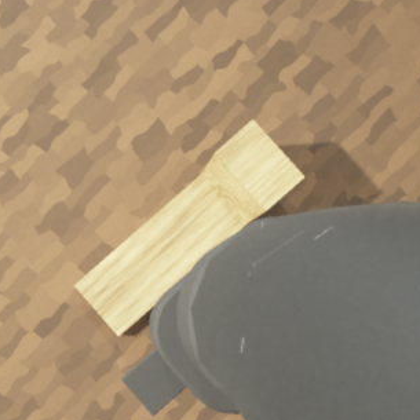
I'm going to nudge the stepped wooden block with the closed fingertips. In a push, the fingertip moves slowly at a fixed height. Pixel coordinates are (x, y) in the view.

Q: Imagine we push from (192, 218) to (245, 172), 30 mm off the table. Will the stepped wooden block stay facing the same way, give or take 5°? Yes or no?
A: Yes
